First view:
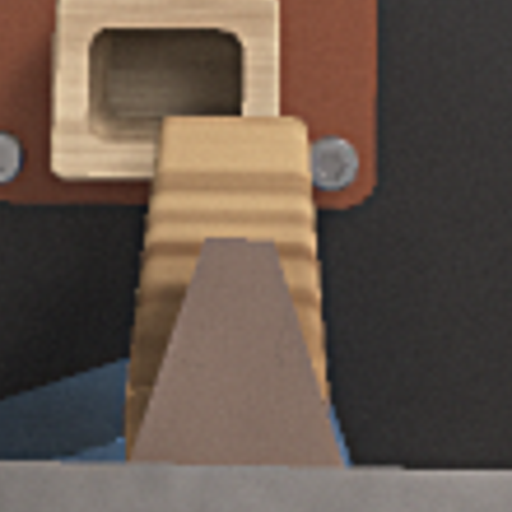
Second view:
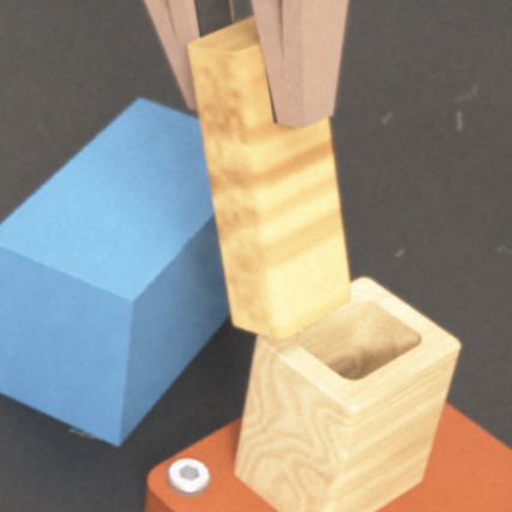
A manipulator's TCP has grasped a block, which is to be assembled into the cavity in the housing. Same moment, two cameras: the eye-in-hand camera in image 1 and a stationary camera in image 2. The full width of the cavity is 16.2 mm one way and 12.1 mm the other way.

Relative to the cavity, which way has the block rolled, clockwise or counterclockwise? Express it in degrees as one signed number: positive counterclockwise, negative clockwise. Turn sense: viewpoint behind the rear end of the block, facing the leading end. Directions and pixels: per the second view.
0
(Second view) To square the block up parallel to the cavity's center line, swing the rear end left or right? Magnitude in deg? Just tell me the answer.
Right, 17°
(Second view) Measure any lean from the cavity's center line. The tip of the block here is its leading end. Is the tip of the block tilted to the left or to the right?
The tip is tilted to the right.
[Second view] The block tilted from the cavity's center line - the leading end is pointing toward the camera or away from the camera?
Toward
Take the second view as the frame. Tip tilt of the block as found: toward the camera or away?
As found, the tip is tilted 12° toward the camera.
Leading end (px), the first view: [232, 163]
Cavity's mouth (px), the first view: [165, 86]
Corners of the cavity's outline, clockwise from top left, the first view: [89, 26], [244, 29], [242, 146], [86, 143]
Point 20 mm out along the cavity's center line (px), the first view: [151, 110]
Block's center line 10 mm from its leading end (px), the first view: [231, 218]
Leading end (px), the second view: [292, 311]
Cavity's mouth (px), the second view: [359, 339]
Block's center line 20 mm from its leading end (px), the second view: [273, 179]
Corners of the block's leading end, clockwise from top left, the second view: [227, 324], [301, 283], [356, 299], [282, 341]
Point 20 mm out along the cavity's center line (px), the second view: [385, 227]
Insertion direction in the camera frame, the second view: [-0.05, 0.75, 0.66]
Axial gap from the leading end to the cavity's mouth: 3.8 mm
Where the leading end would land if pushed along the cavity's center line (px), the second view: [288, 331]
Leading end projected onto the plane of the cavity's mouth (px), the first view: [233, 157]
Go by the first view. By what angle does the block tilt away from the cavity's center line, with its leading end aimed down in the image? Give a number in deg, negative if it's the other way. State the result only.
-21
